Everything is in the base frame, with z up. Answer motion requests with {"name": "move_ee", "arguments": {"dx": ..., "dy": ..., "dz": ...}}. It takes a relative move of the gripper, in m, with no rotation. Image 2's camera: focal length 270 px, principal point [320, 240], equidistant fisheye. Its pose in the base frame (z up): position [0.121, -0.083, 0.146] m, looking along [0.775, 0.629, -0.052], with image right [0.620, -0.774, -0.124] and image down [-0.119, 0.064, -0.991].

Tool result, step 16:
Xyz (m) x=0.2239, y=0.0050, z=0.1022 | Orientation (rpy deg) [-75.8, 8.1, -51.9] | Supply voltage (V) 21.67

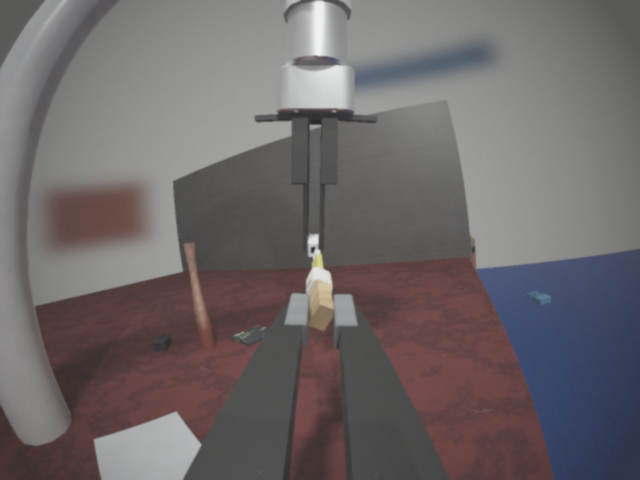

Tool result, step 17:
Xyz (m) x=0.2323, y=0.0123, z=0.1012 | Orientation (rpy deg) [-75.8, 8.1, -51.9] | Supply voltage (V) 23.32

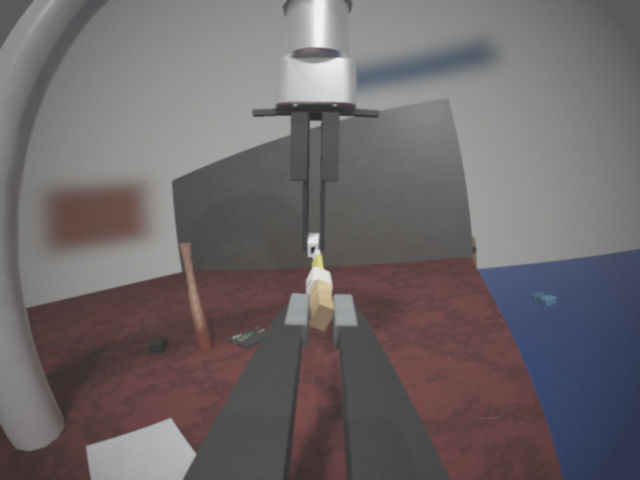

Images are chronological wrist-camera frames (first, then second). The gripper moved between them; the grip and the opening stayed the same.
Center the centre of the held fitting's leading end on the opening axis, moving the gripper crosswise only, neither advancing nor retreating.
{"name": "move_ee", "arguments": {"dx": -0.0016, "dy": 0.0027, "dz": -0.0010}}
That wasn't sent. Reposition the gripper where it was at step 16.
{"name": "move_ee", "arguments": {"dx": -0.0084, "dy": -0.0073, "dz": 0.0010}}
